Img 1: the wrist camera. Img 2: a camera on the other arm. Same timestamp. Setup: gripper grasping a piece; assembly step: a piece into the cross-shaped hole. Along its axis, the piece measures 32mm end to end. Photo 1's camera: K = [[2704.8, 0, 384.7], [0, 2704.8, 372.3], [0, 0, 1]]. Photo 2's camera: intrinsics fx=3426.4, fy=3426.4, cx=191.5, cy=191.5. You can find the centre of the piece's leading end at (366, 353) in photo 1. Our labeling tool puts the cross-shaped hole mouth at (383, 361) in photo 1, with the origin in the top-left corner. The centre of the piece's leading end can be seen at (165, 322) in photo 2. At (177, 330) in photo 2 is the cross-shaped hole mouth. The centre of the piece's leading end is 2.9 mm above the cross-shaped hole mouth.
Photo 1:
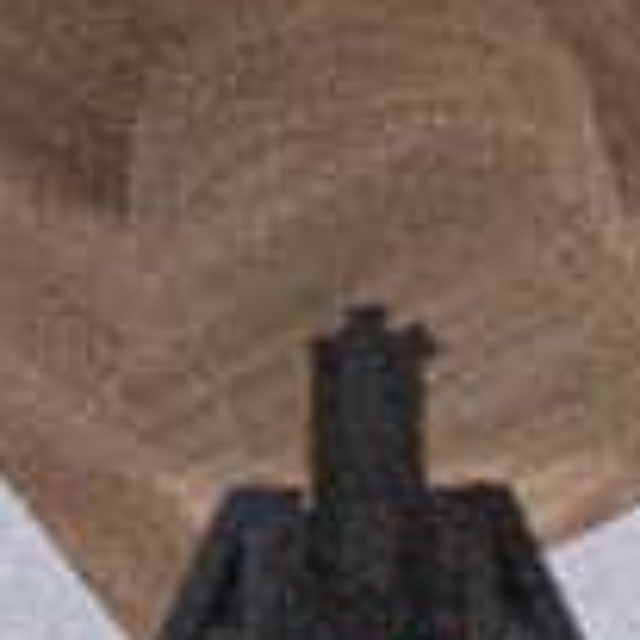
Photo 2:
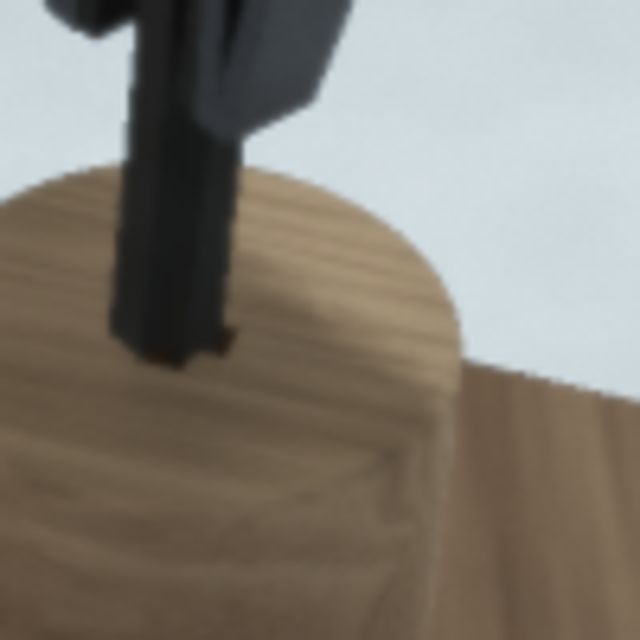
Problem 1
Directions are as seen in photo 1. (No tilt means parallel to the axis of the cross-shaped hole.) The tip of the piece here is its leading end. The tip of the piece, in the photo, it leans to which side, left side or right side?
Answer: right
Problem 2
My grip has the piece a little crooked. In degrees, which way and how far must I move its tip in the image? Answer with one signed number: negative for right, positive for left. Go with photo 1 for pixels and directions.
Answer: 2°
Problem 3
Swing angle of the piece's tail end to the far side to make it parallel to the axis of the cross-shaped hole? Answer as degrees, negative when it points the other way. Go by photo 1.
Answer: -1
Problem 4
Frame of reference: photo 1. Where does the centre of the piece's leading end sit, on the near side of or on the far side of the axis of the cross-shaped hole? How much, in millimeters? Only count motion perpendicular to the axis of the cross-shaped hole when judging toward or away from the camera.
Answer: Near side, 2.6 mm
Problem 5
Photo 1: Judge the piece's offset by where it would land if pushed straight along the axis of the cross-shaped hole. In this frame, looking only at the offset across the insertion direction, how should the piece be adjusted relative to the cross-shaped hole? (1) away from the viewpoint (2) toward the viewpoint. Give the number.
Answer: 1
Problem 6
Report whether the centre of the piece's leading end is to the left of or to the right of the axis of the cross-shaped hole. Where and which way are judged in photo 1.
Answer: Left
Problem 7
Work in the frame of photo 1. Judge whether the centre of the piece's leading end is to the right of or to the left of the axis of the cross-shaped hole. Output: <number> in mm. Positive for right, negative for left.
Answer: -1.2
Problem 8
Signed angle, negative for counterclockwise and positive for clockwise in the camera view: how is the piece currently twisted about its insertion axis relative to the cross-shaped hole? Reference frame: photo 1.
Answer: 29°
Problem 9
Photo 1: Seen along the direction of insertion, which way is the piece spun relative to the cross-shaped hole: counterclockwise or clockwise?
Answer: It's spun clockwise.
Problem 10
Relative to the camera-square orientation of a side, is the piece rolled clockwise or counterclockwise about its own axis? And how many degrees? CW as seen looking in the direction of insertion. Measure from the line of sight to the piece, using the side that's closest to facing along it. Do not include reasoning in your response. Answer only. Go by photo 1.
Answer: 0°
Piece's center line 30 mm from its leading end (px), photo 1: (369, 615)
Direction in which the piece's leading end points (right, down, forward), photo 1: [-0.01, -0.54, 0.84]
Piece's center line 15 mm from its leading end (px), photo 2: (183, 147)
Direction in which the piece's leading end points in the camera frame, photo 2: [-0.08, 0.78, 0.62]
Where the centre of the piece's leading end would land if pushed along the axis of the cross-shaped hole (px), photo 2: (164, 355)
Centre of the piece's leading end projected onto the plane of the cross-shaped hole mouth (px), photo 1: (364, 331)
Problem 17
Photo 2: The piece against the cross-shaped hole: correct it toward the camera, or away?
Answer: away
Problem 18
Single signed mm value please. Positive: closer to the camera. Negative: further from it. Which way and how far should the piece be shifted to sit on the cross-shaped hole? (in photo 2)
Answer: -2.7
